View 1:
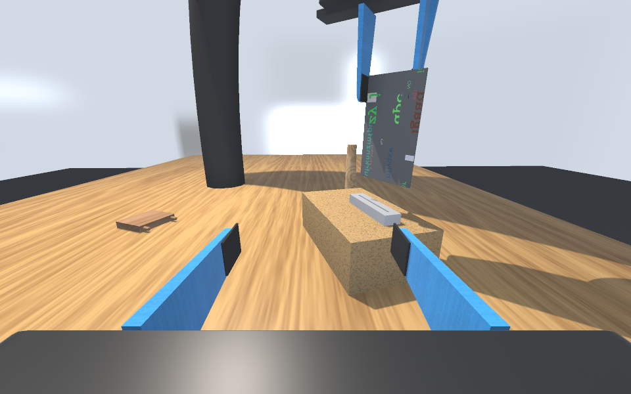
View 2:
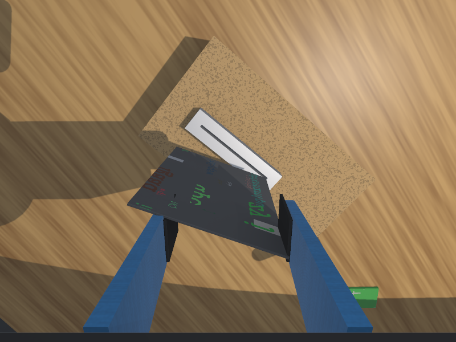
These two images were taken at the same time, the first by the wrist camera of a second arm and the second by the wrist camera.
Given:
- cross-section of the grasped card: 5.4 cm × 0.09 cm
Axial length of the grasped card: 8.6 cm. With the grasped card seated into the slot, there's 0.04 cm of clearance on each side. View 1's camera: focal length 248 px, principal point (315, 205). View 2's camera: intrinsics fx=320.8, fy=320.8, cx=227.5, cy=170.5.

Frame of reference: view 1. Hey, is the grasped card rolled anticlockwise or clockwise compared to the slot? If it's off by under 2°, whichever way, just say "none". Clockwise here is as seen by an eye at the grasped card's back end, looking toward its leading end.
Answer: Anticlockwise
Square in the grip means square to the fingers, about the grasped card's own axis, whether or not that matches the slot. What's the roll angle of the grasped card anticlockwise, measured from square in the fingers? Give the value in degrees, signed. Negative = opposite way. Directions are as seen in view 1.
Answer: -20
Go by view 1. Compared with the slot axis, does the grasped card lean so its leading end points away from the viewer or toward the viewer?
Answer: Away
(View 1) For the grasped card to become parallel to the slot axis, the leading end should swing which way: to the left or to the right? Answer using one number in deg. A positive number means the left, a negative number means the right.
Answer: -1
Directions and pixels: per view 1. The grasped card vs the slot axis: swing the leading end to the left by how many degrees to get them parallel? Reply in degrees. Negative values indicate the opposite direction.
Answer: -1
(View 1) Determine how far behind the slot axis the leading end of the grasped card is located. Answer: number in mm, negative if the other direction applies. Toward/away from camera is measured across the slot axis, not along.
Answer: -2.4
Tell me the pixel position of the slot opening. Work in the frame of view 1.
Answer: (372, 202)
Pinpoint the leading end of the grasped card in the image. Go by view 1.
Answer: (382, 181)
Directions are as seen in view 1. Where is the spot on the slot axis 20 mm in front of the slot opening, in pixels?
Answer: (373, 181)
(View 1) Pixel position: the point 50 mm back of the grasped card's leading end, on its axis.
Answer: (389, 121)
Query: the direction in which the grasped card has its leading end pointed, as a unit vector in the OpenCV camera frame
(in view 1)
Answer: [-0.01, 0.94, 0.35]
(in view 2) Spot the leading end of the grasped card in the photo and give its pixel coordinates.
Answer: (221, 163)
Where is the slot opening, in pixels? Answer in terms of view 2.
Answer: (234, 153)
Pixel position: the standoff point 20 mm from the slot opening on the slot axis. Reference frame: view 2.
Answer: (235, 161)
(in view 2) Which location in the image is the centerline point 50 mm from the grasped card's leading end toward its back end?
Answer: (216, 192)
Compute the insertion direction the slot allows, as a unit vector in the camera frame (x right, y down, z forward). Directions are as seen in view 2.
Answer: [-0.01, -0.30, 0.95]
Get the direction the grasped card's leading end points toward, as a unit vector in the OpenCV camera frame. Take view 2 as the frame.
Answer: [0.02, -0.28, 0.96]
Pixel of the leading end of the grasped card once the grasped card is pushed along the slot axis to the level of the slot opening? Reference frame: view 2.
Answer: (221, 153)
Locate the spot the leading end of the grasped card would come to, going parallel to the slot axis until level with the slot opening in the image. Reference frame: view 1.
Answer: (381, 204)
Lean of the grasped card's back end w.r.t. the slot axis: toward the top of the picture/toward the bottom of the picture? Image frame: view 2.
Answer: Up
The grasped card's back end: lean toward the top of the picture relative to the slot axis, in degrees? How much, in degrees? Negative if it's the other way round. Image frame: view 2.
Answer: +2
